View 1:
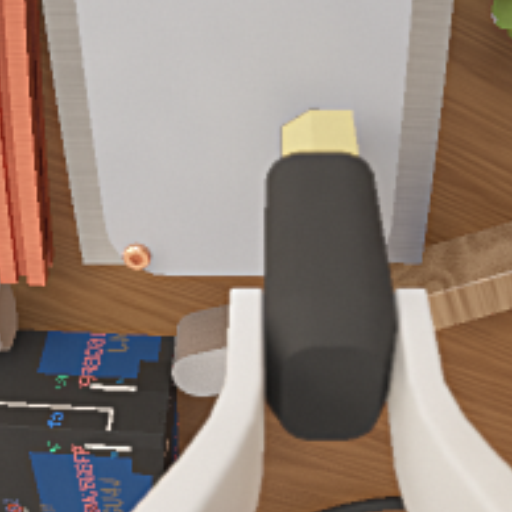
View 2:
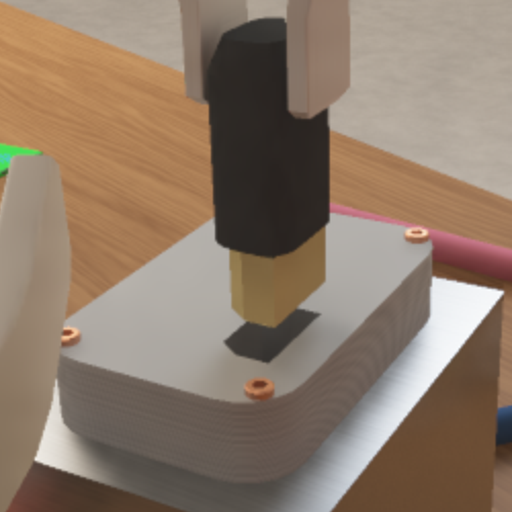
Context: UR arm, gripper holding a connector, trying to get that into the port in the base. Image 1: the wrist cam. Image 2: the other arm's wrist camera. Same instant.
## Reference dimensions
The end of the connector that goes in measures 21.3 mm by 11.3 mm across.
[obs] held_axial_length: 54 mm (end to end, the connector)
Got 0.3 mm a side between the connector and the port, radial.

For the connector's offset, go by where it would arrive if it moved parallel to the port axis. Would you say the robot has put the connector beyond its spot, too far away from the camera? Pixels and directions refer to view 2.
Yes
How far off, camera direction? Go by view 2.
2.9 mm too far from the camera.
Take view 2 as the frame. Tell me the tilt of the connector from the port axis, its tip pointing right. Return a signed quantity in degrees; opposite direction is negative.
0
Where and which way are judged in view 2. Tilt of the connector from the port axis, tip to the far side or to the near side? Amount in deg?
0 deg
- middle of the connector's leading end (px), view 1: [315, 163]
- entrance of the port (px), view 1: [314, 163]
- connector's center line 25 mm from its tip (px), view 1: [321, 253]
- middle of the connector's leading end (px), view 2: [275, 298]
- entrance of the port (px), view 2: [269, 331]
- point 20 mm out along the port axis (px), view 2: [266, 237]
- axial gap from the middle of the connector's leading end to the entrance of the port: 5.5 mm
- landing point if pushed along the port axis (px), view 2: [276, 323]
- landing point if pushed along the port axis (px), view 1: [314, 147]
